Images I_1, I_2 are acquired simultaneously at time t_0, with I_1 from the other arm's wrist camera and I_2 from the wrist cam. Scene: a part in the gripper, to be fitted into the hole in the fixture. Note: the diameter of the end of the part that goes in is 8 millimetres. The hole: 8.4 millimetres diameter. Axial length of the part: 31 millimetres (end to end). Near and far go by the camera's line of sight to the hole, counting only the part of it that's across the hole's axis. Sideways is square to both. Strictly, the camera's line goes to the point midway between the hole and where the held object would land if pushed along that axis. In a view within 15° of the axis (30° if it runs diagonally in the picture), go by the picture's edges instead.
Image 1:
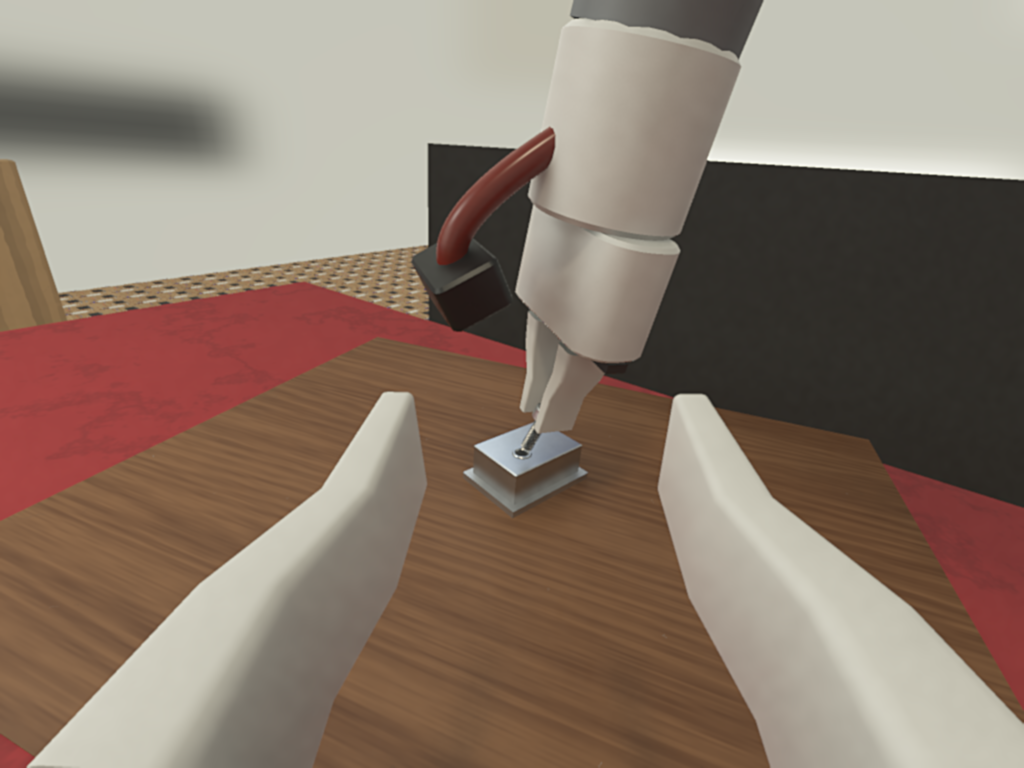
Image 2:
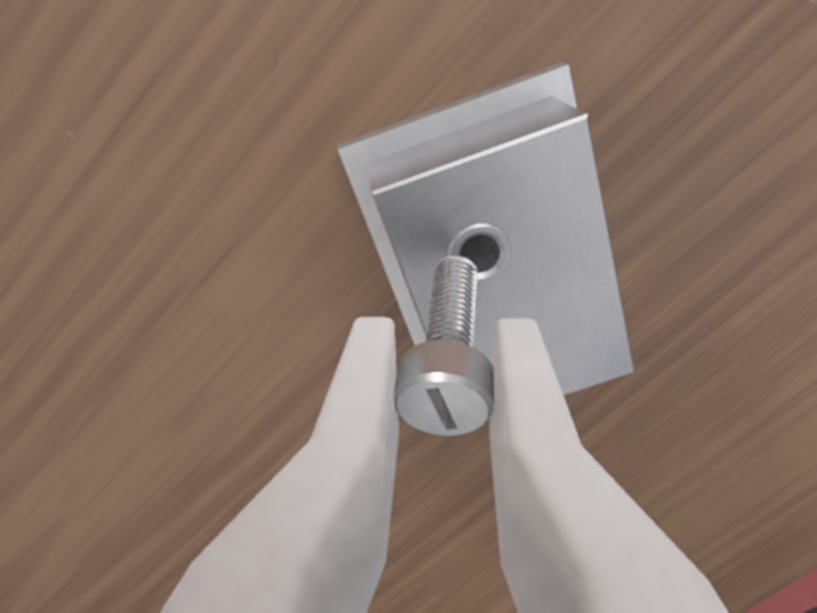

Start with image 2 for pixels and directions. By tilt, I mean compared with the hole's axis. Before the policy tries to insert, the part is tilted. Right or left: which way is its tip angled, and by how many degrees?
Right, 19 degrees

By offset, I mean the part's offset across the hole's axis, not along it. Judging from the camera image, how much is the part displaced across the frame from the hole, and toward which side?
5 mm toward the left

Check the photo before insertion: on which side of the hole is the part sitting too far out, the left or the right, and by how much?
The left, 5 mm

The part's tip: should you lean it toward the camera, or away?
away

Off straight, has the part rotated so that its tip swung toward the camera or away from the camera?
Toward the camera

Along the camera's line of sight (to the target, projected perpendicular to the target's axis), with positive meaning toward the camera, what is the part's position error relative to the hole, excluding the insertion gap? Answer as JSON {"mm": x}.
{"mm": 3}
